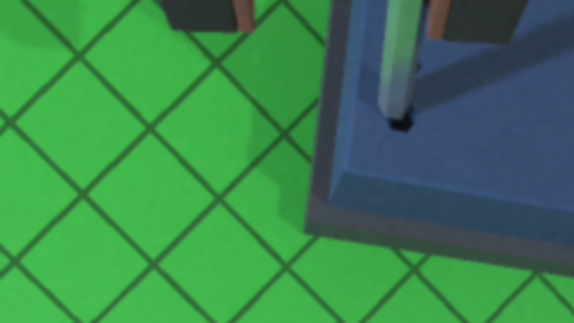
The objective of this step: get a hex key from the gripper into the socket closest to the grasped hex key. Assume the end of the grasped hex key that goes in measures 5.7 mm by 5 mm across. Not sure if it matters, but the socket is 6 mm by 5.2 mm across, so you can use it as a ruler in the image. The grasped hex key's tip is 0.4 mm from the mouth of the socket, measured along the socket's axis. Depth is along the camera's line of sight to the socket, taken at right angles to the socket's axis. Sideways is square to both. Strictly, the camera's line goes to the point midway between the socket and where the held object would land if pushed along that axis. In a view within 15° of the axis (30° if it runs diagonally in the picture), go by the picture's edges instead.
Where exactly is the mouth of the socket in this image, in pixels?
(400,116)
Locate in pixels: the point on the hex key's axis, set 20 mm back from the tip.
(401,52)
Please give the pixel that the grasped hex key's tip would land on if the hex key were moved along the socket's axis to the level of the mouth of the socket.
(393,105)
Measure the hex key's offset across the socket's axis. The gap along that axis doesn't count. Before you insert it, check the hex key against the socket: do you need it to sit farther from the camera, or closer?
Closer
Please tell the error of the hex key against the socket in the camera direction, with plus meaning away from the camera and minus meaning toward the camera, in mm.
+1 mm
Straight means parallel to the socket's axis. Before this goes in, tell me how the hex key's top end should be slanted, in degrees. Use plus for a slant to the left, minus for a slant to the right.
-7°
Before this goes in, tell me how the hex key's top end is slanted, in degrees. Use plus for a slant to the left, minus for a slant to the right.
+7°
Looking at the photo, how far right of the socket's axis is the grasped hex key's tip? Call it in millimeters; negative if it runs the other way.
-2
